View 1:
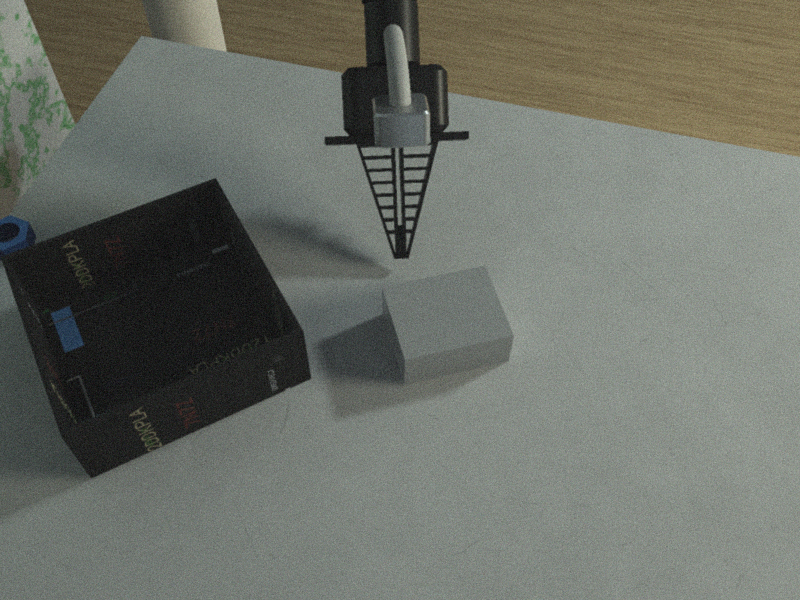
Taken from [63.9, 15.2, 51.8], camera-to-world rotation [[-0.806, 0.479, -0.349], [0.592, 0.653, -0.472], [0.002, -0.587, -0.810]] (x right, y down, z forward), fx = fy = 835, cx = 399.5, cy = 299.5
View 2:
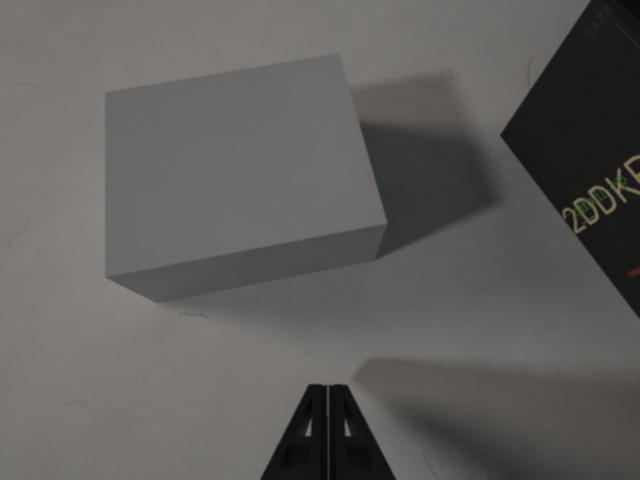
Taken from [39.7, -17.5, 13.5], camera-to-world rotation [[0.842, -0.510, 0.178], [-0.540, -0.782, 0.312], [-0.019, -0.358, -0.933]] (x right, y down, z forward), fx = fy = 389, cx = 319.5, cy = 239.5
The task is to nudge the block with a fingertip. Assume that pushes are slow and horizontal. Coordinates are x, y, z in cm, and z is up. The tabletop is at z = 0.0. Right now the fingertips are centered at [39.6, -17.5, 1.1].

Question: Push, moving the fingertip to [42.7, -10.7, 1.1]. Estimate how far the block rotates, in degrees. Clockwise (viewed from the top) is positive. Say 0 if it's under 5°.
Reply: -23

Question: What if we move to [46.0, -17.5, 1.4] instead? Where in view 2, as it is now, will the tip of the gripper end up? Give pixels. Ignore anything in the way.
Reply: [493, 277]

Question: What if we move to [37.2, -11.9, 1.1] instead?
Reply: [173, 280]

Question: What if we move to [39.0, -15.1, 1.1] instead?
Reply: [268, 331]

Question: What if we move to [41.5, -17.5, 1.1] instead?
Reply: [377, 357]
